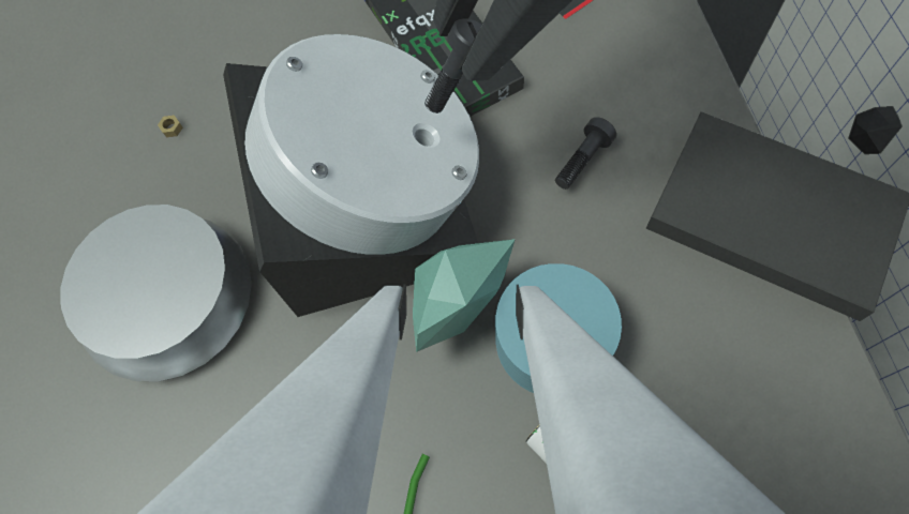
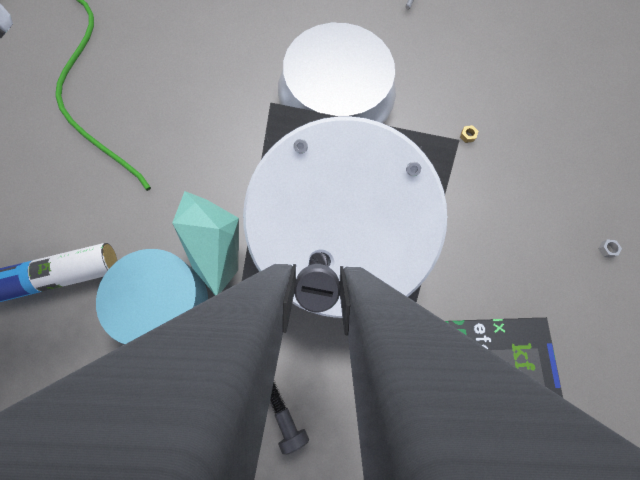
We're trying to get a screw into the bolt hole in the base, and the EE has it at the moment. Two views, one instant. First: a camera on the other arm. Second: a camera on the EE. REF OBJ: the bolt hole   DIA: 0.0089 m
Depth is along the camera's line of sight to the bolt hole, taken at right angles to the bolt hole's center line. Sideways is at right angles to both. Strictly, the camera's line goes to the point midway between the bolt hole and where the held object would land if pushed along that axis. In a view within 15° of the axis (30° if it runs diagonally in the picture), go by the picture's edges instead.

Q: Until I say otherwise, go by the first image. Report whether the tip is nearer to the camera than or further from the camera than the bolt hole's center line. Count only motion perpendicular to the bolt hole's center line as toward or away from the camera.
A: Nearer
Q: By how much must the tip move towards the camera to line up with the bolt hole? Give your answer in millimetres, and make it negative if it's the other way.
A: -4
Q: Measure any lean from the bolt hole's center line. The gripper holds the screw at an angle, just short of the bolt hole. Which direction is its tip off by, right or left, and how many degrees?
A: Right, 3 degrees
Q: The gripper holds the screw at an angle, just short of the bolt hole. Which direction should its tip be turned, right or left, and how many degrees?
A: Left, 3 degrees
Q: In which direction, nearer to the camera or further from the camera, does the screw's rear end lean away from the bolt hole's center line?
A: Further
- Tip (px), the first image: x=433, y=106
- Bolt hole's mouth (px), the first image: x=426, y=135
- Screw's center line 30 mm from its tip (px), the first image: x=465, y=48
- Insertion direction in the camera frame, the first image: [-0.43, 0.48, 0.76]
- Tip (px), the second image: x=318, y=261
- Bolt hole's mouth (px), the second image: x=321, y=262
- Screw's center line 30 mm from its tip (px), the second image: x=317, y=284
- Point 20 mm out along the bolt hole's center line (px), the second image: x=317, y=274
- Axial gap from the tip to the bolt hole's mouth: 19 mm
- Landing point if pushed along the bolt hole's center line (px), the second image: x=321, y=250
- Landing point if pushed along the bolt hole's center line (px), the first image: x=414, y=136
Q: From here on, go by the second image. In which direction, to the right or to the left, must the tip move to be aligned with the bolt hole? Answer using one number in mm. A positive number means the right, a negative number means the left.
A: 0
